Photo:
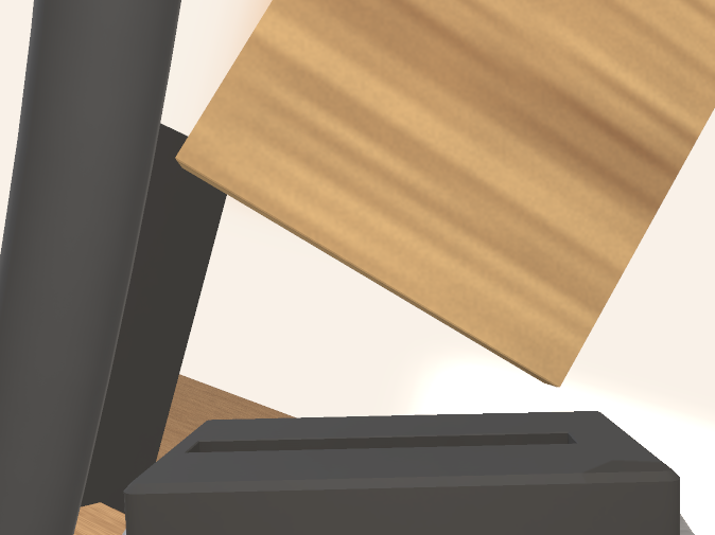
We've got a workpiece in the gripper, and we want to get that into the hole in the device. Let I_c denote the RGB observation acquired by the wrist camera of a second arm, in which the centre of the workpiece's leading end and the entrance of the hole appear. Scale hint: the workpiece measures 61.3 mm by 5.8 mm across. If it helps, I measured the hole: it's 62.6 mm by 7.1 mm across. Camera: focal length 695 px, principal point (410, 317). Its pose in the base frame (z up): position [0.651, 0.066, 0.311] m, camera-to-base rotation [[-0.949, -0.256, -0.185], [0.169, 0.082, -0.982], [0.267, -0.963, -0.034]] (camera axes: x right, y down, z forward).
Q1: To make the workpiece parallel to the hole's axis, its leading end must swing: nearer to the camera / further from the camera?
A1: Further
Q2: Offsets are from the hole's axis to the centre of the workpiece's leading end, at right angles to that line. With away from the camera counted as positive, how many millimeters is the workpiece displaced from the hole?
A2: -14 mm
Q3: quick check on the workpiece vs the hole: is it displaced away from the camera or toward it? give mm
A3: toward the camera, 14 mm
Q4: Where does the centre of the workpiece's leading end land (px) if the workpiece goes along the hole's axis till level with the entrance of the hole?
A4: (379, 467)
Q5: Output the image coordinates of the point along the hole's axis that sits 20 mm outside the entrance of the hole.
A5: (379, 321)
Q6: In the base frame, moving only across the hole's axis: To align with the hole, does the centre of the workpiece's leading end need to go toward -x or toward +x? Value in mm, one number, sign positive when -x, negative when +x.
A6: 2
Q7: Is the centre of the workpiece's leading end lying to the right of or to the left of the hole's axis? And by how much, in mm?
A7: 1 mm left
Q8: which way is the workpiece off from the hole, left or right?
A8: left
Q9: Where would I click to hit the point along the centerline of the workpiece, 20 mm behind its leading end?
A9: (444, 160)
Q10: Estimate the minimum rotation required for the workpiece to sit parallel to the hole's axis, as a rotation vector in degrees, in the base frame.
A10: [-3, 32, 1]
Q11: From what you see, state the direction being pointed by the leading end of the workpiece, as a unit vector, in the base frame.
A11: [0.26, 0.06, -0.96]
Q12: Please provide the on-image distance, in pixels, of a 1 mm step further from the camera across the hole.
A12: 1.6
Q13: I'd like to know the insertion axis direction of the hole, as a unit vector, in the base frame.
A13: [-0.29, 0.00, -0.96]
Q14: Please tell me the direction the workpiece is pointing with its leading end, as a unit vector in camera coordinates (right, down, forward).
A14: [-0.50, 0.86, -0.07]
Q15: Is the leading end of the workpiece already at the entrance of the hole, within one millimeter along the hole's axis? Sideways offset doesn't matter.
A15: No
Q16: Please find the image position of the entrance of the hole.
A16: (383, 441)
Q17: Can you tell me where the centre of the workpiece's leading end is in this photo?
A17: (374, 280)
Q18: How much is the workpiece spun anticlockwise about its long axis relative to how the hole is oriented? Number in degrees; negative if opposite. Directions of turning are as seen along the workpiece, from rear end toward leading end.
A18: 9
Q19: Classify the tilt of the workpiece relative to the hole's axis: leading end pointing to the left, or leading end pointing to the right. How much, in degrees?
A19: 32 deg left
